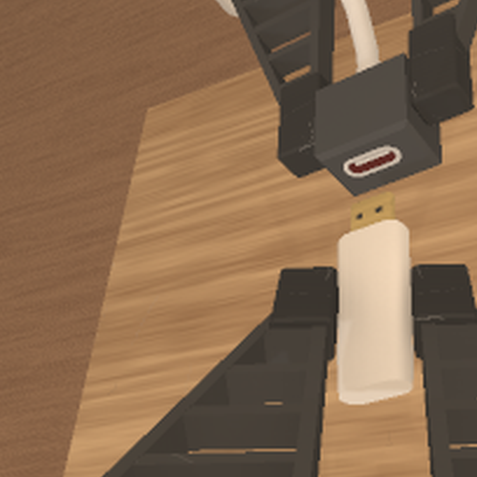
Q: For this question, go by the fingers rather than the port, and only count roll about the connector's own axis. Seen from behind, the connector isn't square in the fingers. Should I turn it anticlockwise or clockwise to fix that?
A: clockwise
